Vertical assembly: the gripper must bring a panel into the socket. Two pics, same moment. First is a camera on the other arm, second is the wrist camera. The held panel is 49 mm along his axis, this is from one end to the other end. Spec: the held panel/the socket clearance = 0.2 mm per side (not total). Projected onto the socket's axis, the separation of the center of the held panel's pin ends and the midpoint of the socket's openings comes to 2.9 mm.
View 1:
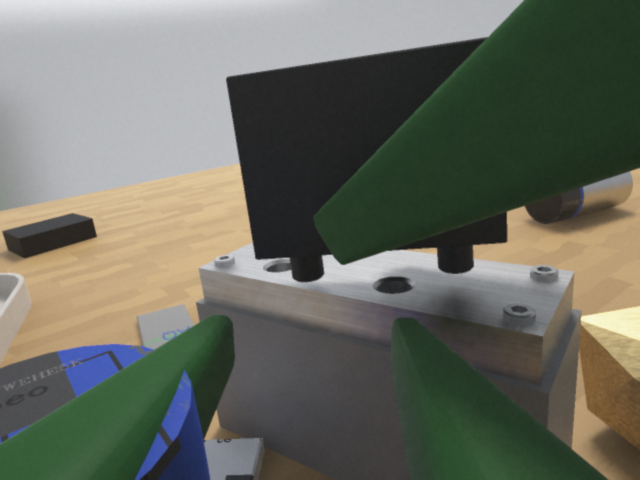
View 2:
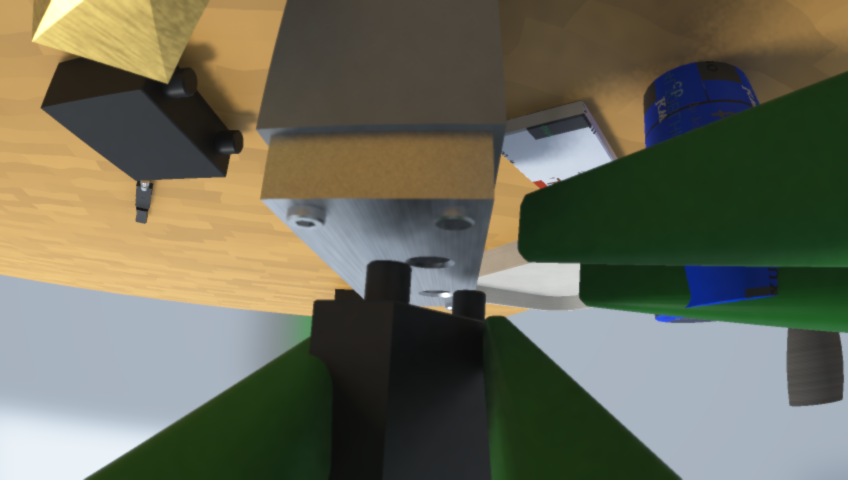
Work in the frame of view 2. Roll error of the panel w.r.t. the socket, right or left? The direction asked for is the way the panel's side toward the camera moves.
left
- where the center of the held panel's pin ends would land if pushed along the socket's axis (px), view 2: (436, 266)
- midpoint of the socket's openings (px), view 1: (332, 274)
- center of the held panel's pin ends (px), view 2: (435, 279)
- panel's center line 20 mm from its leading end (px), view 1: (372, 191)
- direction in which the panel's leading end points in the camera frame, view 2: [0.06, -0.97, 0.24]
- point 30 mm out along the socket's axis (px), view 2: (430, 406)
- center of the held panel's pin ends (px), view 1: (380, 273)

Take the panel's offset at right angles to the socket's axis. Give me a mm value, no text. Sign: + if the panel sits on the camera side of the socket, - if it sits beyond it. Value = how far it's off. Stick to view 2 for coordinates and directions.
14.6

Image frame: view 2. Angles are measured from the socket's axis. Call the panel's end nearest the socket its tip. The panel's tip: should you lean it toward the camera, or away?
away

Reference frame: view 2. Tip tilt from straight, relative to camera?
3° toward the camera.
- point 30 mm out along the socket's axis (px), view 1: (321, 159)

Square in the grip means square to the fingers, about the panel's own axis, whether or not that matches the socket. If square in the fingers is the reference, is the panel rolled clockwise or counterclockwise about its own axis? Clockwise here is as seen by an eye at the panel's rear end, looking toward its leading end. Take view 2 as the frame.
counterclockwise

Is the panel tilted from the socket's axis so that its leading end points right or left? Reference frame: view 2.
right

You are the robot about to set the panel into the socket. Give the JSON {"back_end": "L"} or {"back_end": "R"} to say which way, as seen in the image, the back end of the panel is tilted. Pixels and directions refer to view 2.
{"back_end": "L"}
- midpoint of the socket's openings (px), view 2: (433, 280)
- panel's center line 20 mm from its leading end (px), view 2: (430, 375)
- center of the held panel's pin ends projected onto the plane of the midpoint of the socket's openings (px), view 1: (380, 284)
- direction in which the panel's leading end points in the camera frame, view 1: [0.13, 0.96, 0.25]

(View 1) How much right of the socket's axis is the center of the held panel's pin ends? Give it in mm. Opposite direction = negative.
11.7
